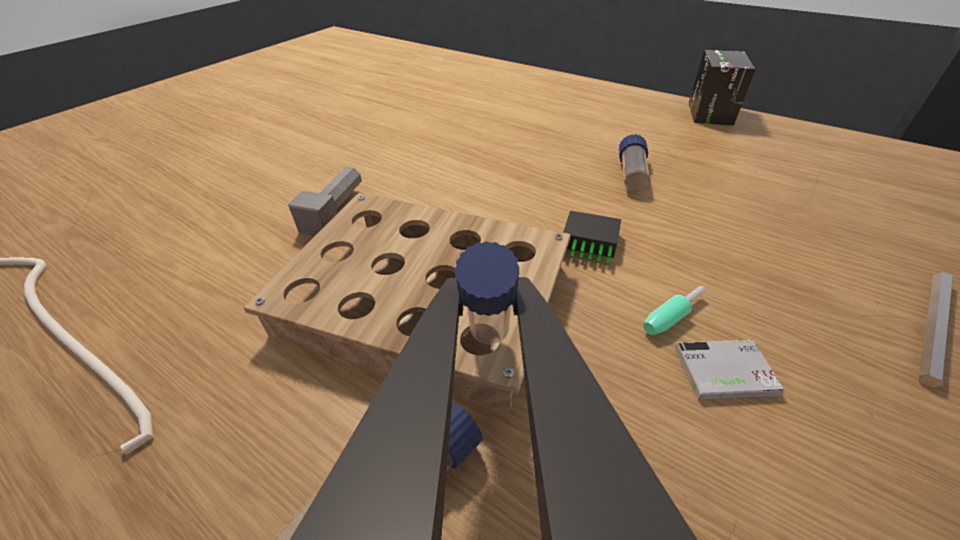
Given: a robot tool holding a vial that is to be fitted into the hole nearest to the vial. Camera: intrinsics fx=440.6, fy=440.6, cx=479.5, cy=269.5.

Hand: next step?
Tilt the vial's tail end 19 deg away from the camera, pivoting on its bottom. Move the vial 0.0043 m left. Then push it straight in.

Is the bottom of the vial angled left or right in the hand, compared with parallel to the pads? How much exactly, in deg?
right, 1 deg
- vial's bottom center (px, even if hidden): [489, 326]
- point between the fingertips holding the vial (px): [487, 282]
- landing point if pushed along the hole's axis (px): [489, 339]
